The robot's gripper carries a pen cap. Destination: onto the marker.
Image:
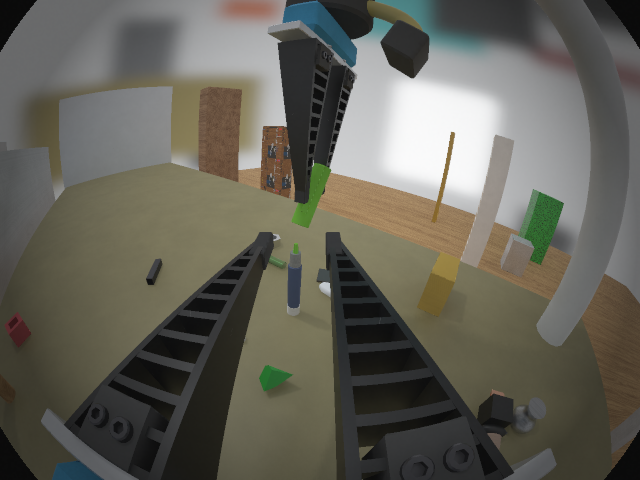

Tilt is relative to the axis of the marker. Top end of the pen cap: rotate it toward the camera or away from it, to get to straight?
Toward
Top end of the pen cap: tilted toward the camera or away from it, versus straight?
Away
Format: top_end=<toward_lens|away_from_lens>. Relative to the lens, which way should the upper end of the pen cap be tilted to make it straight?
top_end=toward_lens
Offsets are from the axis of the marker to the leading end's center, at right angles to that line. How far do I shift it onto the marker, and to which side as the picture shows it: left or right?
2.1 mm to the left
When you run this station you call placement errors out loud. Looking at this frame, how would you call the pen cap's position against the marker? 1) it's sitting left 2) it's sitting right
2
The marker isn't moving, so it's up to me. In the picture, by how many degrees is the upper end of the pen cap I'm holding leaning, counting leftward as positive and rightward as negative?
-18°
